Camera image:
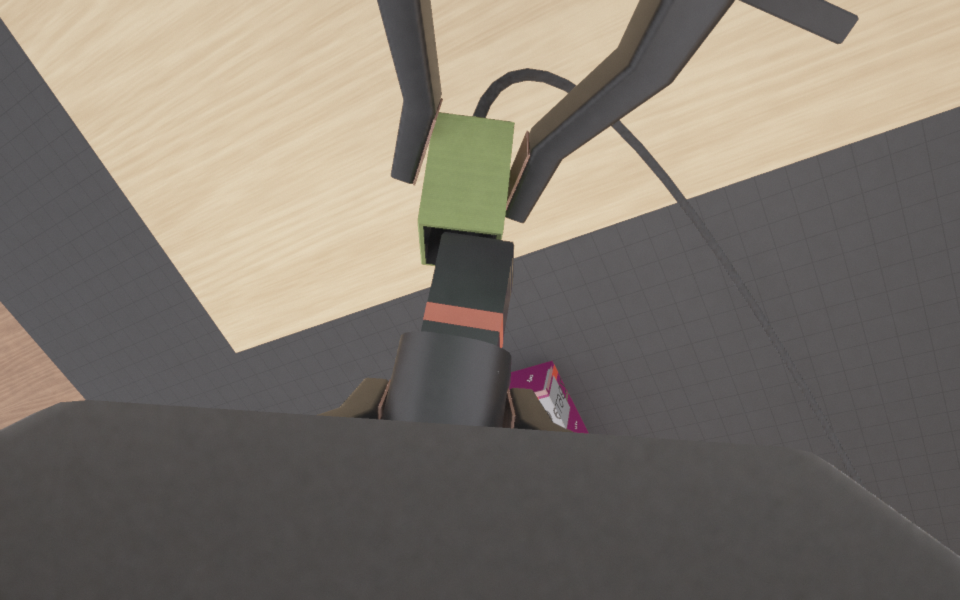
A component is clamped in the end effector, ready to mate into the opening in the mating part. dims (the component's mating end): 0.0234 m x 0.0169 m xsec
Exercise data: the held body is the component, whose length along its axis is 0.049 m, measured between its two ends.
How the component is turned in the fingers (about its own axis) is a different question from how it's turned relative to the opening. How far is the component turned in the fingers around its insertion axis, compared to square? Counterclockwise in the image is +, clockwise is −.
6°
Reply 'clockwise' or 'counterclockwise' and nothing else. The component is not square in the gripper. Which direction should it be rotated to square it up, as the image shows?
clockwise
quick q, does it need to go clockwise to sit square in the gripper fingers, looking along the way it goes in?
yes
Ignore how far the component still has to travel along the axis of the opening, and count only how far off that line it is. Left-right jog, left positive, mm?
5.6 mm
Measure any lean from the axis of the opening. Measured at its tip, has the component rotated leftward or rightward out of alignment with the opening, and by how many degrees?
Rightward, 4°
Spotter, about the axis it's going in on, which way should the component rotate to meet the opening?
Clockwise
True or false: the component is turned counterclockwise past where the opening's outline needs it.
True
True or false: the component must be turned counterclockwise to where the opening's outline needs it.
False
